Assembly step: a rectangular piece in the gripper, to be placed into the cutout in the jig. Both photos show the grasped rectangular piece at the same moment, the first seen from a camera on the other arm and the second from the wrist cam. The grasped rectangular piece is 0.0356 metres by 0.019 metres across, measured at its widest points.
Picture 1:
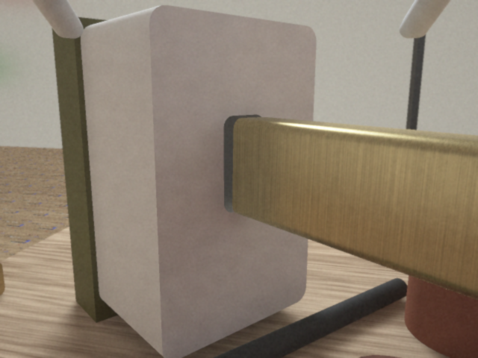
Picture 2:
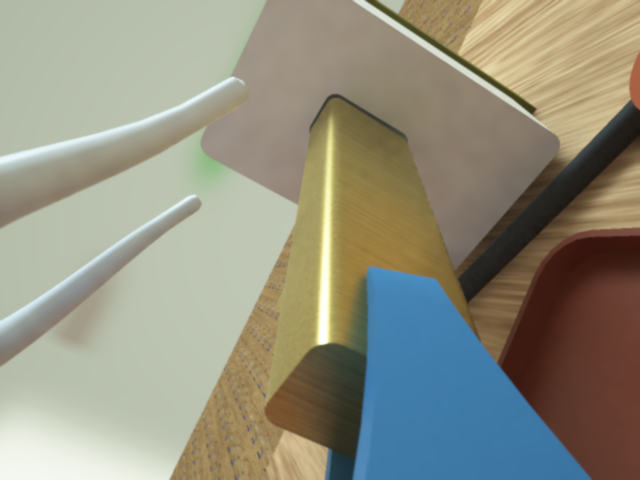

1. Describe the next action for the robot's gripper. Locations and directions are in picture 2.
It's lined up and straight, so push it straight in.
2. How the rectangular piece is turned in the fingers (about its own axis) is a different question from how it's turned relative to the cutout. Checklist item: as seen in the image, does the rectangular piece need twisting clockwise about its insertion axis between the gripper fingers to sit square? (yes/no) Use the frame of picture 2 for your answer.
No
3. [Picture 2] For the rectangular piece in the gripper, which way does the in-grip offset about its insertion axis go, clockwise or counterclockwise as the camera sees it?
clockwise
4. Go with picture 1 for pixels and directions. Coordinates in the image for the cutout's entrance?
[244, 163]
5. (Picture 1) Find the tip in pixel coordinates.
[252, 165]
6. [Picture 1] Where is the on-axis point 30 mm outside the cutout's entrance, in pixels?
[304, 176]
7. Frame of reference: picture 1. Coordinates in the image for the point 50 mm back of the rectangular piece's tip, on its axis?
[369, 190]
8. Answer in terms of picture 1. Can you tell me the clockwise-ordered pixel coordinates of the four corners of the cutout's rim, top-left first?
[223, 116], [264, 114], [262, 205], [224, 214]
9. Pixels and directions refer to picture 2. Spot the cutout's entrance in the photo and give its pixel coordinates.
[358, 136]
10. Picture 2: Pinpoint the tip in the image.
[359, 140]
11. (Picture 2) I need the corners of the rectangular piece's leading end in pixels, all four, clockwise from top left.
[332, 93], [412, 143], [383, 182], [306, 136]
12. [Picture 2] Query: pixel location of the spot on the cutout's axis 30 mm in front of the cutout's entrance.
[361, 164]
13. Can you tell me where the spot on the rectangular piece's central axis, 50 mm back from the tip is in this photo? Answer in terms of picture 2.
[365, 194]
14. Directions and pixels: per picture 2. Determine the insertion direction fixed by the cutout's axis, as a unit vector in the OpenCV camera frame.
[0.04, -0.49, 0.87]
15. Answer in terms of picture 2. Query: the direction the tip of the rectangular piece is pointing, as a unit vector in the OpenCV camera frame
[0.03, -0.50, 0.87]
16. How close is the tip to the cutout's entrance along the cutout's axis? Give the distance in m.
0.0045 m
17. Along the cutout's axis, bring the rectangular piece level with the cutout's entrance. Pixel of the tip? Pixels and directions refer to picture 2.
[358, 136]
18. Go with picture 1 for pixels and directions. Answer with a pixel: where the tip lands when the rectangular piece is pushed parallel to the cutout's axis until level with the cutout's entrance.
[244, 163]
